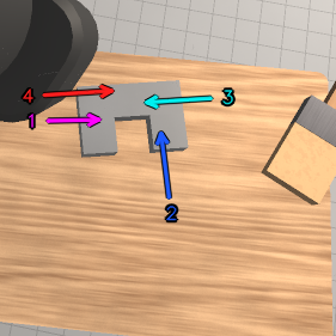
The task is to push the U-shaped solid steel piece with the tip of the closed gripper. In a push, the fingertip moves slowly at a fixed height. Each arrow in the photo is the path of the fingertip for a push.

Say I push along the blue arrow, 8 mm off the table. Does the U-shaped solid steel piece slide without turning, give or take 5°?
No
